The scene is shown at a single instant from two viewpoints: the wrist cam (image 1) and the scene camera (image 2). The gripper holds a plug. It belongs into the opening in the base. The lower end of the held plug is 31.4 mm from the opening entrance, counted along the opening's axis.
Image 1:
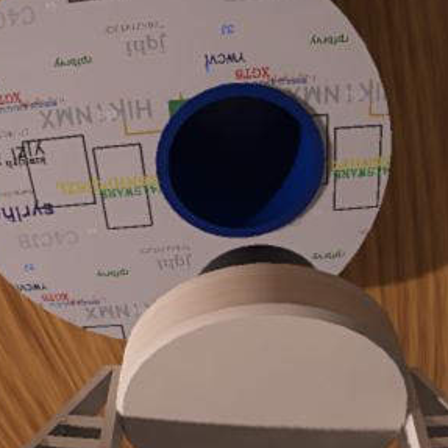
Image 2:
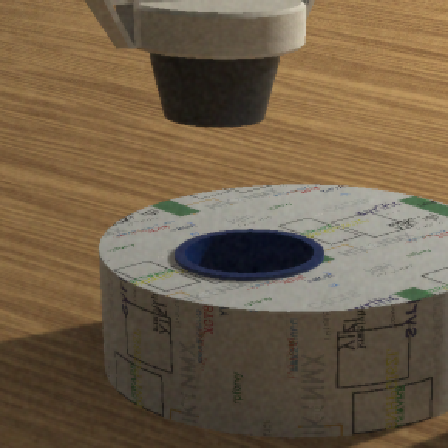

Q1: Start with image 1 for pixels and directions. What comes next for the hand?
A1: Tilt the plug's rear end 3° to the right, pivoting on its leading end. Move the plug 11.8 mm nearer to the camera. Then guide it straight in.
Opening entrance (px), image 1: [240, 165]
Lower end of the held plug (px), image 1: [258, 300]
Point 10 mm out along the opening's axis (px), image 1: [244, 187]
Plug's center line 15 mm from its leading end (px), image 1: [262, 359]
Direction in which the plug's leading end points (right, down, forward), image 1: [0.00, -0.51, 0.86]
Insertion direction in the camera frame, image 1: [-0.05, -0.49, 0.87]
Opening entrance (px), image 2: [249, 252]
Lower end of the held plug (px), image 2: [214, 116]
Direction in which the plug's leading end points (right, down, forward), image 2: [-0.04, 0.94, 0.34]
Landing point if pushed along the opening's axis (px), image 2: [217, 241]
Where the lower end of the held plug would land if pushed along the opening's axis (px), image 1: [246, 213]
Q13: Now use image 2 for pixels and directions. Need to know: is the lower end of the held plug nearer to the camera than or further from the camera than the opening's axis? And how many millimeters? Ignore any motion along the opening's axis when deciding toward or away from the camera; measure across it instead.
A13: Further, 8.8 mm
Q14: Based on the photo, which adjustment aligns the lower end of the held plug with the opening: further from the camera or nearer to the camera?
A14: Nearer
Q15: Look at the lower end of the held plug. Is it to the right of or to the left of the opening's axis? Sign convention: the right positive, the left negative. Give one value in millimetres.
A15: -7.8
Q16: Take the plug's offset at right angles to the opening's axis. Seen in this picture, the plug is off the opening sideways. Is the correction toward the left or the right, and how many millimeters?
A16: Toward the right, 7.8 mm
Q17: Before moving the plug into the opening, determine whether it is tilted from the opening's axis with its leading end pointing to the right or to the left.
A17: Left
